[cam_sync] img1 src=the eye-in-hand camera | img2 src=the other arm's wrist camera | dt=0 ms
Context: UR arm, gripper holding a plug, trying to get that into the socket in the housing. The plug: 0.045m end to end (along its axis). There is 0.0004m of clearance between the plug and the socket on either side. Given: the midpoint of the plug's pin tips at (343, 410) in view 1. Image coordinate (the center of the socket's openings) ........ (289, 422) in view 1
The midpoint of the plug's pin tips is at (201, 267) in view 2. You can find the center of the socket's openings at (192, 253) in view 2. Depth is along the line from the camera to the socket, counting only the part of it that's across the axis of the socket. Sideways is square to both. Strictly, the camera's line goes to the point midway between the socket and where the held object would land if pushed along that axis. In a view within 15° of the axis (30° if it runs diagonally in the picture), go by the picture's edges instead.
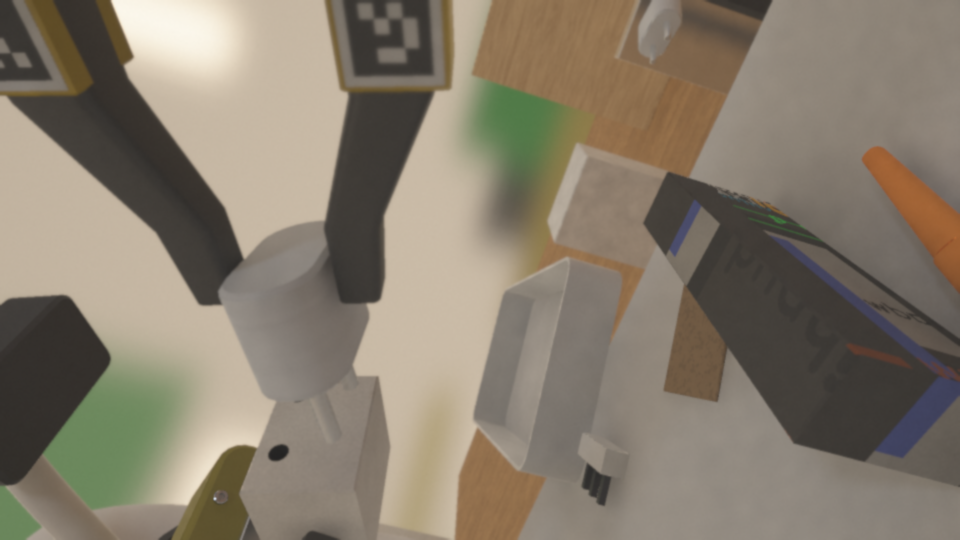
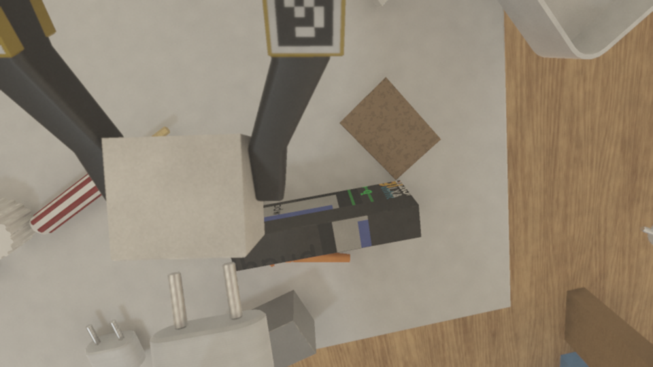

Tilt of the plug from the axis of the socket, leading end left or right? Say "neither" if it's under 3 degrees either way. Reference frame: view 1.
right
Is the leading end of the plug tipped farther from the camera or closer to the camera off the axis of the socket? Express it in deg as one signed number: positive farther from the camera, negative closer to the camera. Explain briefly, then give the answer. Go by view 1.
If it were straight, the plug would be seen about 42° from end-on
It's seen about 54° from end-on
Its tail end leans 54 - 42 = 12° farther from the camera, so its leading end points closer to the camera
So: -12
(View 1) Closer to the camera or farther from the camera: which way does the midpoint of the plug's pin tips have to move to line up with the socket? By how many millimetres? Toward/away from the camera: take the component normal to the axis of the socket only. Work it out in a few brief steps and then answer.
View 1: leading end at (343, 410), socket at (289, 422)
View 2: leading end at (201, 267), socket at (192, 253)
Let g be the gap along the axis, d the offset away from view 1's camera, and s the offset to the right in view 1
s ≈ 13.4 mm
In view 1 it looks -2.2 mm out along the axis: 0.68 g + 0.73 d - 0.05 s = -2.2
In view 2 it looks 5.1 mm out along the axis: 0.97 g + 0.17 d - 0.16 s = 5.1
Solving: g = 9.4 mm, d = -10.8 mm
So: 10.8 mm farther
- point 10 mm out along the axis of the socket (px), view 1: (280, 397)
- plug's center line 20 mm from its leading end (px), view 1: (319, 345)
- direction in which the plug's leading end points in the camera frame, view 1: [0.17, 0.88, 0.44]
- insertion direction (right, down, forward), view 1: [0.01, 0.82, 0.57]
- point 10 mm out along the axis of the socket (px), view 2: (194, 286)
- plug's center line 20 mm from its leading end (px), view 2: (209, 327)
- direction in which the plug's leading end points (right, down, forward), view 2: [-0.18, -0.98, 0.09]
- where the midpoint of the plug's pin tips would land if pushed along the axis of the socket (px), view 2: (199, 240)
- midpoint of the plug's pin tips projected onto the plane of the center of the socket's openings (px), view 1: (348, 434)
